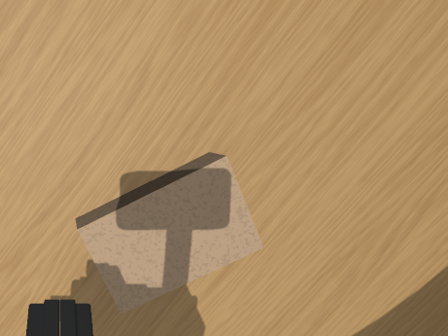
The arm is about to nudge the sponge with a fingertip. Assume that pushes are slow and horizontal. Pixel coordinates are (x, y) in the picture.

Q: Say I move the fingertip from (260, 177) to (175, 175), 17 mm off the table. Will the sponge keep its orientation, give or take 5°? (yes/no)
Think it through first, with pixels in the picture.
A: In the picture, it goes mostly left.
The center of mass is at (165, 232).
The push's line passes above the center of mass.
Pushing left, above the center of mass, turns it counterclockwise.
Answer: no
